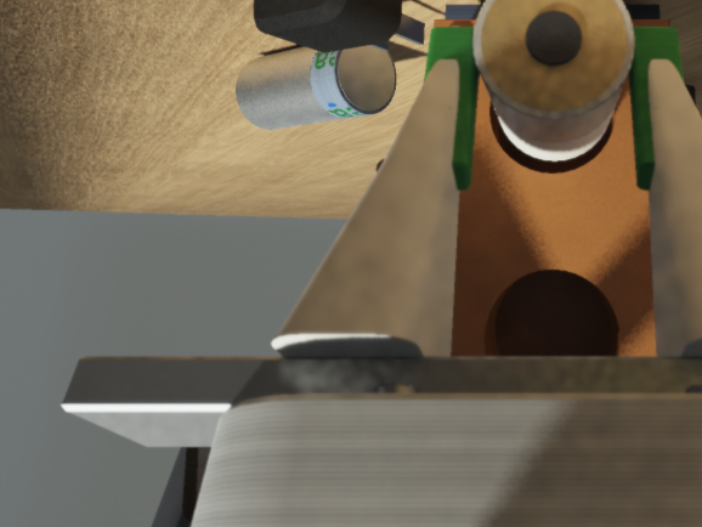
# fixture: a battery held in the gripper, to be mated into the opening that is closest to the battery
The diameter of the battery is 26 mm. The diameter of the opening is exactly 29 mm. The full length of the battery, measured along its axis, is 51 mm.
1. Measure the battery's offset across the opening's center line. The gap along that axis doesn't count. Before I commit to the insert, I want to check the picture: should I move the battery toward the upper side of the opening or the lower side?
Move it toward the lower side in the picture.
